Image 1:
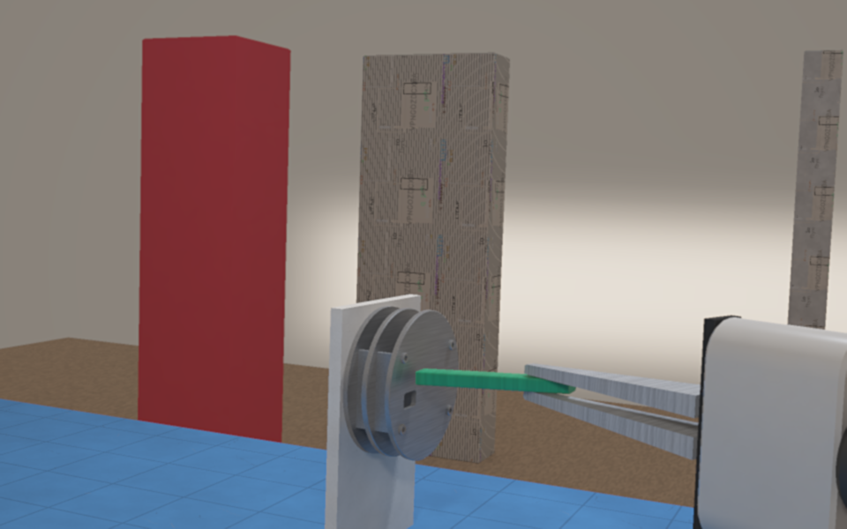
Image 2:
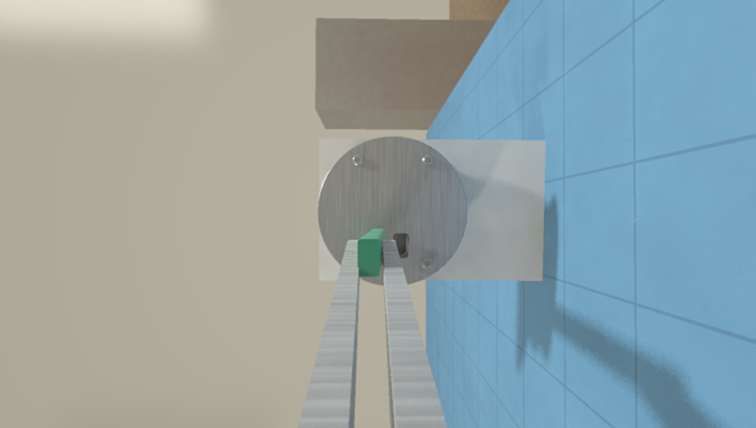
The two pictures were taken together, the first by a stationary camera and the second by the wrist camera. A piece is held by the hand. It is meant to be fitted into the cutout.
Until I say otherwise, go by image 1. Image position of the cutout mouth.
x=410, y=399
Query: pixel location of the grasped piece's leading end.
x=420, y=376
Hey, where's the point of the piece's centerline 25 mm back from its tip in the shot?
x=462, y=379
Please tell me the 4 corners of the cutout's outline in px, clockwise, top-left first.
x=404, y=393, x=416, y=389, x=415, y=405, x=403, y=410
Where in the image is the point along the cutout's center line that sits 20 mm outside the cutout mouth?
x=442, y=404
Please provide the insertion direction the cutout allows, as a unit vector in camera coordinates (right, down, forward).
[-0.89, -0.07, 0.46]
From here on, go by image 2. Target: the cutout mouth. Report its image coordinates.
x=401, y=245
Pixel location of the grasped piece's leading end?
x=378, y=240
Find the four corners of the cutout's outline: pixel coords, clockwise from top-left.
x=393, y=233, x=409, y=233, x=409, y=258, x=392, y=258
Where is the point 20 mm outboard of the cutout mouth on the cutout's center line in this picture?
x=404, y=250
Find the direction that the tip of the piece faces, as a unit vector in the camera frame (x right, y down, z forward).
[0.04, 0.00, 1.00]
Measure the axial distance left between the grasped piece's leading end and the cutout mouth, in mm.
4 mm
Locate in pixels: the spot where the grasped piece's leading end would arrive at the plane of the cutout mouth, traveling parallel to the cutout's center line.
x=378, y=239
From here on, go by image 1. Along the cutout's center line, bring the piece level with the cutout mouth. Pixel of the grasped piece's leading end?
x=413, y=375
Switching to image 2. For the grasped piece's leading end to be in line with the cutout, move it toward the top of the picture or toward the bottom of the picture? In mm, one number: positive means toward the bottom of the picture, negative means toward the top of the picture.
4
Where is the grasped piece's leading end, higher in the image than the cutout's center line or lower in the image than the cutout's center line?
higher
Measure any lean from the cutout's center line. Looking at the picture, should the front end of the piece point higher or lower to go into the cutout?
higher
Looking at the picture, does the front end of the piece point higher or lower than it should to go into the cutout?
lower
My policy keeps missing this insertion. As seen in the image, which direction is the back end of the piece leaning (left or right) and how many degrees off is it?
Left, 3 degrees
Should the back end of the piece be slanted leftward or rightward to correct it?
It should be slanted rightward.
